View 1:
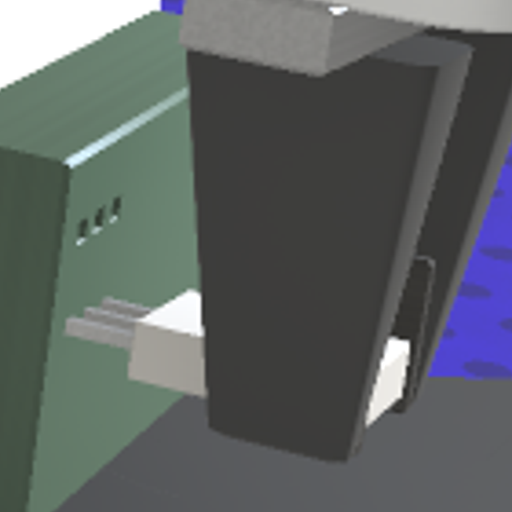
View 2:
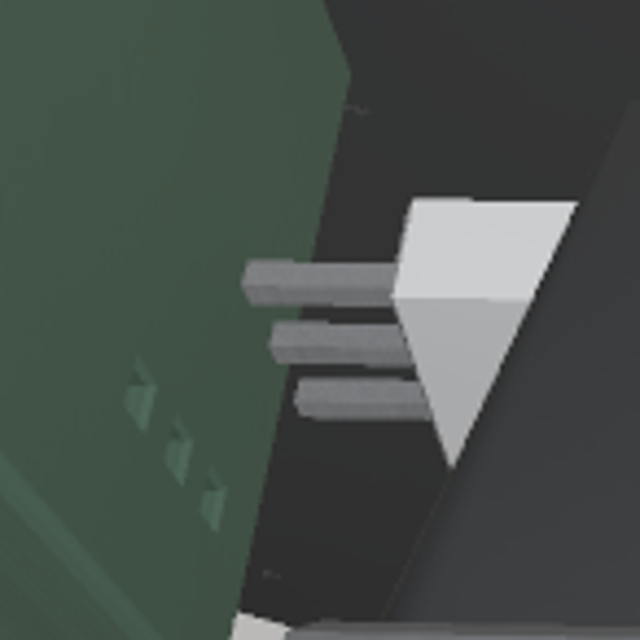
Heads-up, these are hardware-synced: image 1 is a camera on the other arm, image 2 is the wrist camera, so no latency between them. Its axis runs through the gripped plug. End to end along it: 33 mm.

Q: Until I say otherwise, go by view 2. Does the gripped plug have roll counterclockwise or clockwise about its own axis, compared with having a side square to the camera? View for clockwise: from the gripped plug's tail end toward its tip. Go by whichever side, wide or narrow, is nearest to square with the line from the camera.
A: clockwise

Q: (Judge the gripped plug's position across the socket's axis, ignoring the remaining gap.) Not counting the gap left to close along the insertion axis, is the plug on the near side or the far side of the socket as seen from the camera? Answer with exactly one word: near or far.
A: far

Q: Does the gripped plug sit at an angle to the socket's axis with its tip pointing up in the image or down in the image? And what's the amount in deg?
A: up, 0.9°

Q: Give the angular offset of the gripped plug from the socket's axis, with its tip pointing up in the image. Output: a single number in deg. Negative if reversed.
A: 0.9

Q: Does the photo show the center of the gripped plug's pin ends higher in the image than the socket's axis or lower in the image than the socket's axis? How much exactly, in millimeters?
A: higher, 5 mm

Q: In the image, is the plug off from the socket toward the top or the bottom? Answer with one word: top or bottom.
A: top

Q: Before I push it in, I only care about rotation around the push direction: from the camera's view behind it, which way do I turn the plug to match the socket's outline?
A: Counterclockwise

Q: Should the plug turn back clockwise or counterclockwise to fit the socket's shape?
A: counterclockwise
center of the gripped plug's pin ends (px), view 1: (85,315)
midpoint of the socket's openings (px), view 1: (99,219)
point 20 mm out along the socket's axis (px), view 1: (279,262)
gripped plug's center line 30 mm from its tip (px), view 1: (358,381)
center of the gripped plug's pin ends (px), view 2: (275,342)
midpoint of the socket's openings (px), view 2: (179,449)
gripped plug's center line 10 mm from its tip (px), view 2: (468,346)
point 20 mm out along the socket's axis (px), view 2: (602,451)
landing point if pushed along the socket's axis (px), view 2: (246,342)
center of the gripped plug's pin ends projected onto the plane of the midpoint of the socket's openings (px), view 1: (72,312)

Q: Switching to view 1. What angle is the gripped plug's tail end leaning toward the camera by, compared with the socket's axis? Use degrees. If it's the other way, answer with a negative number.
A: 1.0
